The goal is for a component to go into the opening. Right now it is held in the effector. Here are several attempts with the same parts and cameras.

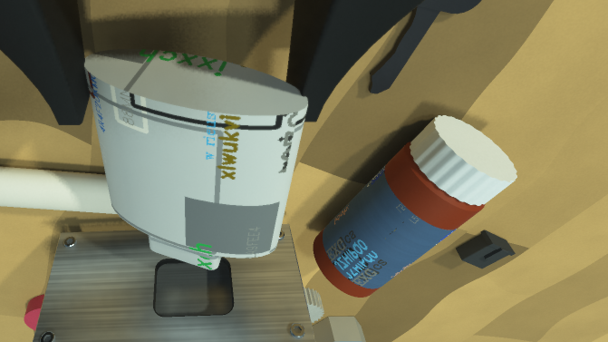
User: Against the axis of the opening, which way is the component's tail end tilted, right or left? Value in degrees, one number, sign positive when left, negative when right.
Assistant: -2
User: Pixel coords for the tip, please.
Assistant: [190, 239]
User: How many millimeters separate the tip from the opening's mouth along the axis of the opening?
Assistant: 20.6 mm

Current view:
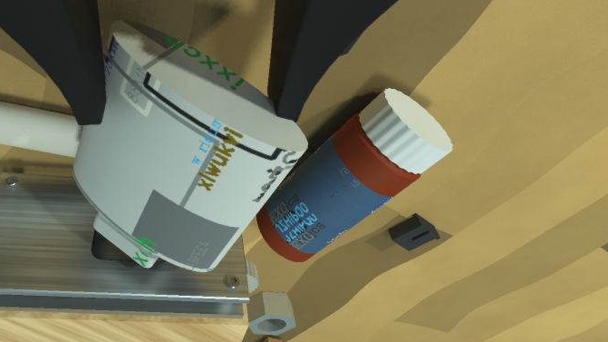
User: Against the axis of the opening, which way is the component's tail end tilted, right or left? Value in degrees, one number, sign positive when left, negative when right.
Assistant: -14
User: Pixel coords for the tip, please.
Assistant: [133, 231]
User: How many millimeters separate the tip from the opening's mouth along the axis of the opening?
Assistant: 7.8 mm
